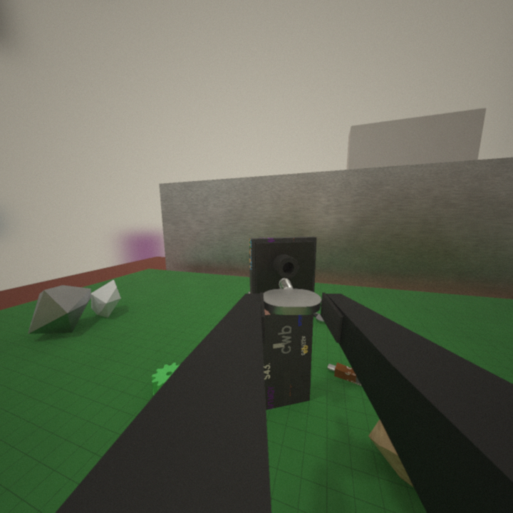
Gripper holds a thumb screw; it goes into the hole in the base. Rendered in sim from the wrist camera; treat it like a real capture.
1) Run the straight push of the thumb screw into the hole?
Not yet. Tilt the thumb screw's rear end 13° right and 4° up in the image, pivoting on its tip. Shift the thumb screw 6.9 mm right and 7.8 mm up in the image. Then slide it straight in.
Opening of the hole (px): (288, 268)
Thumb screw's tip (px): (284, 283)
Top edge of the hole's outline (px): (288, 262)
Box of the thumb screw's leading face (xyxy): [279, 278, 290, 288]
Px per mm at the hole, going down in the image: 1.3
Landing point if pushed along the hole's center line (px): (279, 279)
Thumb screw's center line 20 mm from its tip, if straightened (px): (296, 293)
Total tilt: 13°
